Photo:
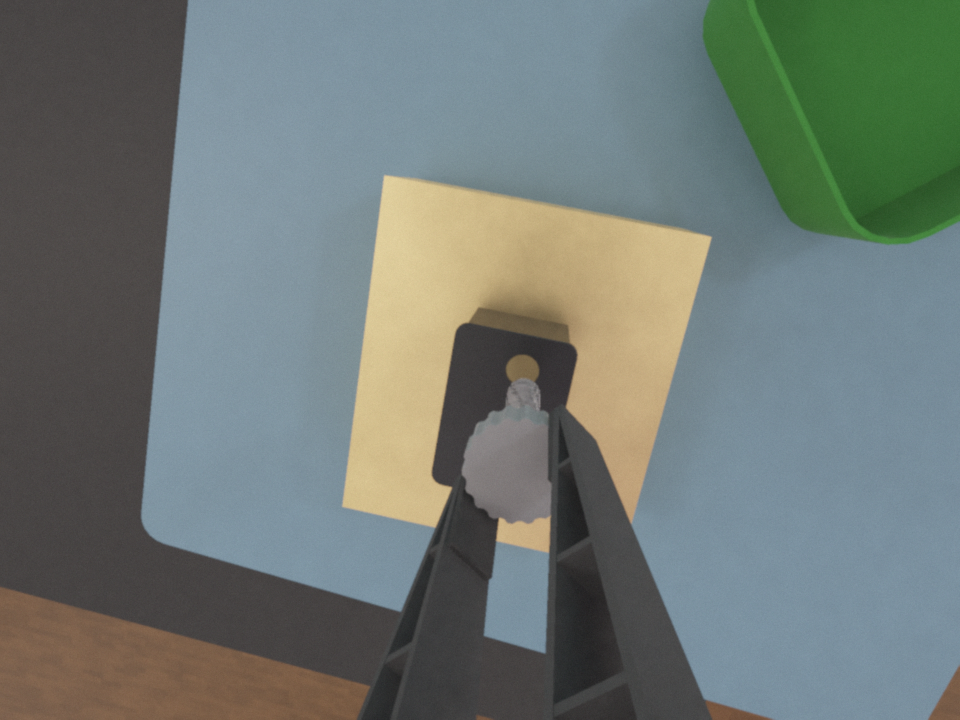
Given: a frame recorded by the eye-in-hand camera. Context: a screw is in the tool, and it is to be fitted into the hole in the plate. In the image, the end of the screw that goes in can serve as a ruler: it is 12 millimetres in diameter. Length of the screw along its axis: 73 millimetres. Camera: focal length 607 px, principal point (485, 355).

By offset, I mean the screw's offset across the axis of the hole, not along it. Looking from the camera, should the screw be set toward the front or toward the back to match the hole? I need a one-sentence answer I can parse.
It should be set toward the front.

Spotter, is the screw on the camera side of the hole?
No

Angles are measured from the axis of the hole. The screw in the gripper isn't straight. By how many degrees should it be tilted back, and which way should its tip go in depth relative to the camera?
3°, tip toward the camera

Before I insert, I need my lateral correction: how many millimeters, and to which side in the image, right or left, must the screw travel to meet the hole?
2 mm, left

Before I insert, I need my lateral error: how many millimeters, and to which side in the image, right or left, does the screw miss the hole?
2 mm, right
